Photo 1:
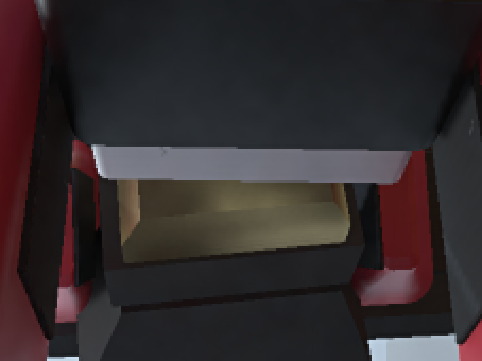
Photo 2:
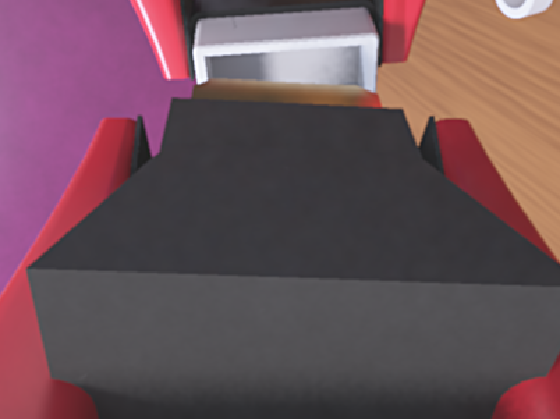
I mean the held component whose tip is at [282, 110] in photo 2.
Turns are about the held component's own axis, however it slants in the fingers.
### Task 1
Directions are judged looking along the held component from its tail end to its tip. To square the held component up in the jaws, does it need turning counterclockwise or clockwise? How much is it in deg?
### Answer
counterclockwise, 3°
